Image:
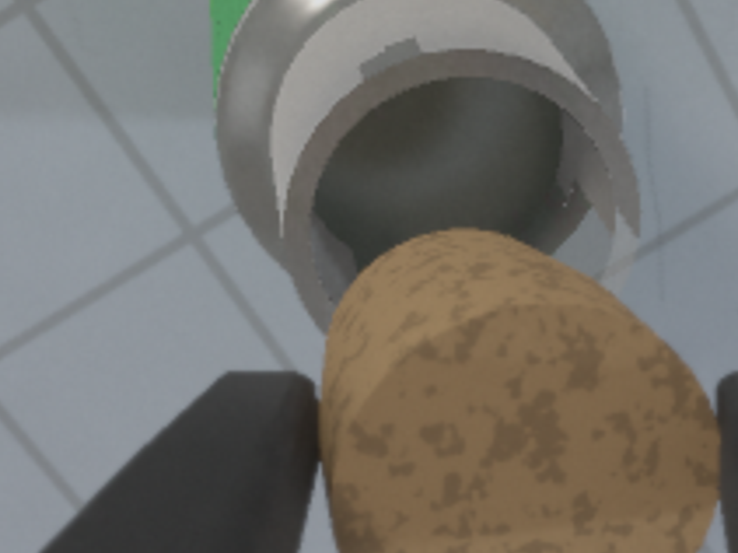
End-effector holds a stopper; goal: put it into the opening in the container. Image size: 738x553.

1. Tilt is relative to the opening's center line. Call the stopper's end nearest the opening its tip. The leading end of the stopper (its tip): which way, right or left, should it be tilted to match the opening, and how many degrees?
Right, 4.3°
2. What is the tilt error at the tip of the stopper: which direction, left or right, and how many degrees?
Left, 4.3°
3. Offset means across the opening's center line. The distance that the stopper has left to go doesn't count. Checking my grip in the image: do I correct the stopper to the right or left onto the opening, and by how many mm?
Right, 4.3 mm
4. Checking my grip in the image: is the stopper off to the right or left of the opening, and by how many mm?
Left, 4.3 mm
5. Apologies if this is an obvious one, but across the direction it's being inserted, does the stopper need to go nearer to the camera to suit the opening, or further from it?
nearer
